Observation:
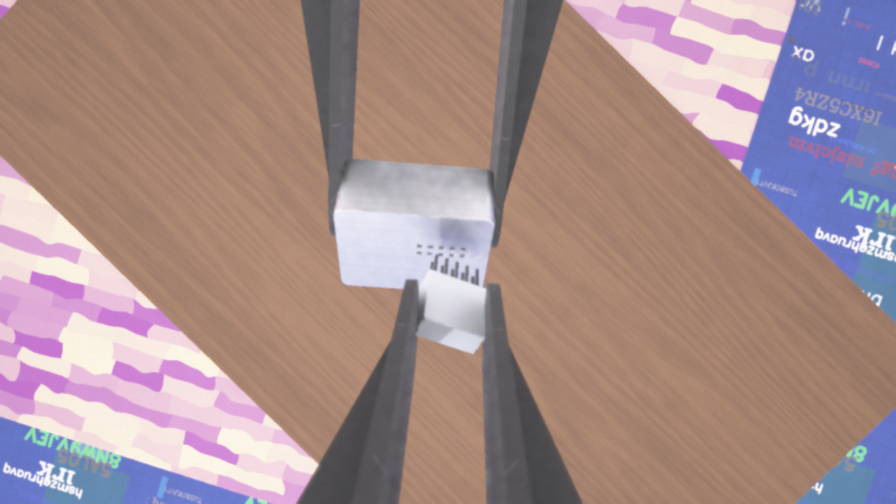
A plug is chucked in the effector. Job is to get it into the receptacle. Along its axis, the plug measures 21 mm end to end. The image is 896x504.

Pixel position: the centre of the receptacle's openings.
(441, 251)
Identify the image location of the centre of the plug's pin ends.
(454, 266)
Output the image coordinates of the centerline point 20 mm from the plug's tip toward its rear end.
(449, 332)
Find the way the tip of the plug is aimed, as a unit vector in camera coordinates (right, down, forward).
[0.05, -0.66, 0.75]
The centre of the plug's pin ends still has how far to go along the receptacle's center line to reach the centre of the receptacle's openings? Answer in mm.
3.9 mm
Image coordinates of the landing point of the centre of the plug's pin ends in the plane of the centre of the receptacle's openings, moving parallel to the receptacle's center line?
(455, 253)
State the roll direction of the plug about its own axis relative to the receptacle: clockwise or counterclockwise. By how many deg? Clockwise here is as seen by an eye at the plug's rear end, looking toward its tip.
Clockwise, 19.1°
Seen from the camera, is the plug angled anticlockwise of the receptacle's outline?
No
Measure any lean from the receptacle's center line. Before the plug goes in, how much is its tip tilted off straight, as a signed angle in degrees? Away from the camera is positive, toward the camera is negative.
+10.4°
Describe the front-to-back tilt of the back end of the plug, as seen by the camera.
Leaning toward the camera
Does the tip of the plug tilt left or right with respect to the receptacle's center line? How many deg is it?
Right, 1.4°
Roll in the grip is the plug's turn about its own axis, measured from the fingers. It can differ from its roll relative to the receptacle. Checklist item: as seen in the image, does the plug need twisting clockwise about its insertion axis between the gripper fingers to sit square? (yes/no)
No
